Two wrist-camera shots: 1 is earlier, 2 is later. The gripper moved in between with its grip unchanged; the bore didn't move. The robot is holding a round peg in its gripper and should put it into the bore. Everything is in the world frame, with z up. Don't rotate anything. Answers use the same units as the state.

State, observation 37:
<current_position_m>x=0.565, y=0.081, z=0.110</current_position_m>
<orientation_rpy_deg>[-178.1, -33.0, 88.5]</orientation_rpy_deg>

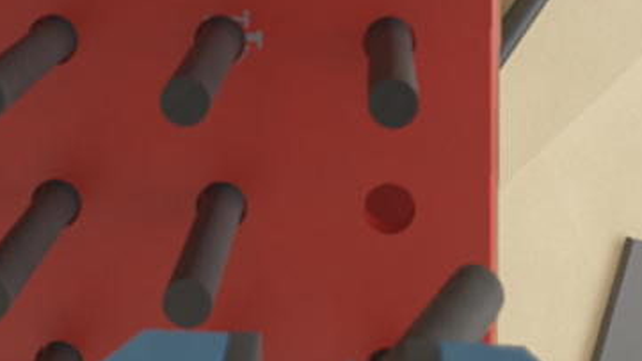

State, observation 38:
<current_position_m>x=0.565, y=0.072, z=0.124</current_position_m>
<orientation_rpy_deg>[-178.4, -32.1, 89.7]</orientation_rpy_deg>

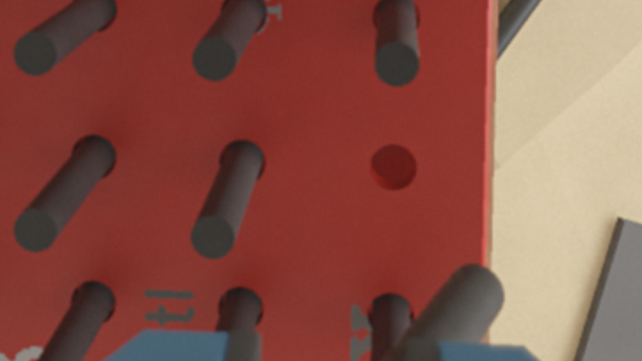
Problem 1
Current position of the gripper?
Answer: x=0.565, y=0.072, z=0.124

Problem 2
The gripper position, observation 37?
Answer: x=0.565, y=0.081, z=0.110
